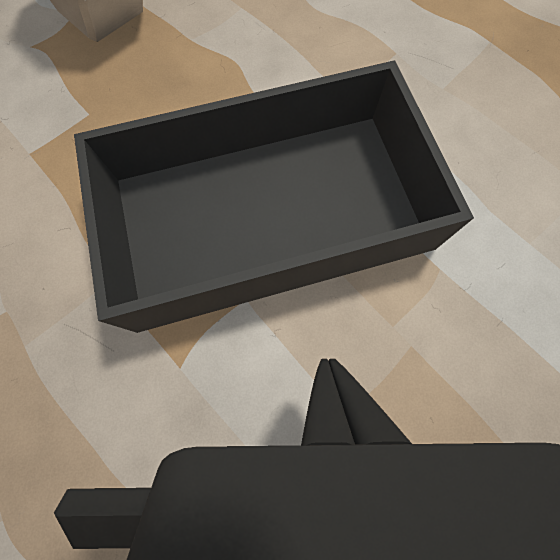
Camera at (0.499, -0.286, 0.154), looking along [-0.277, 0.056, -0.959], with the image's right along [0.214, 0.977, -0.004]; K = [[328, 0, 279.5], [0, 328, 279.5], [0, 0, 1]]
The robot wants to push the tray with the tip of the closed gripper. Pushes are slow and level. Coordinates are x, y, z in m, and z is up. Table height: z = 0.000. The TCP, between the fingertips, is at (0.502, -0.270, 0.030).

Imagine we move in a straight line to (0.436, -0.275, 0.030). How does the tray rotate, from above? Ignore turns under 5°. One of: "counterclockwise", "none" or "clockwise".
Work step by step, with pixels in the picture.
The push goes from (326, 376) to (275, 218).
In the picture, it goes mostly up.
The center of mass is at (267, 201). Projected to the push's height, it's at (265, 180).
The push's line passes through the center of mass.
Pushing up, through the center of mass, slides it with almost no turn.
Answer: none
